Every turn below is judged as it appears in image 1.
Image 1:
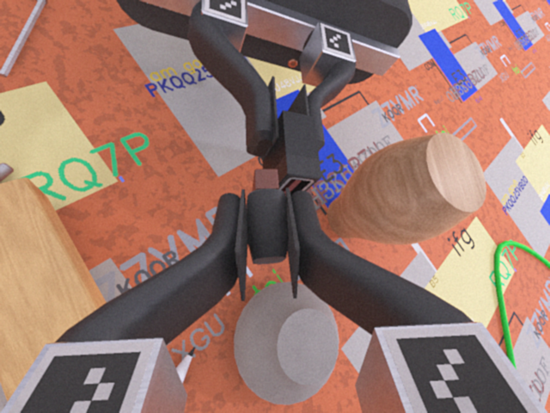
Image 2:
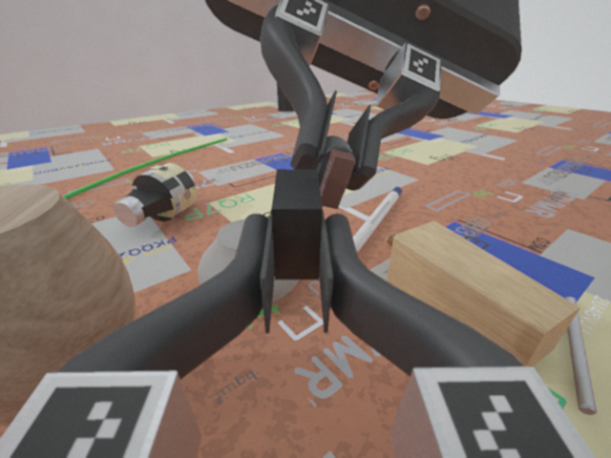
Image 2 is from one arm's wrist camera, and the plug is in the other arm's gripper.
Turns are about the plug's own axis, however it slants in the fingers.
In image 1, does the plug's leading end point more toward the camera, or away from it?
away
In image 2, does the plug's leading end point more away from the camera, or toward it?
toward
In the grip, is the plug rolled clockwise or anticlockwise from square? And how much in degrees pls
clockwise, 5.9°
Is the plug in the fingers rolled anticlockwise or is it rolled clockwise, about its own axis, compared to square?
clockwise
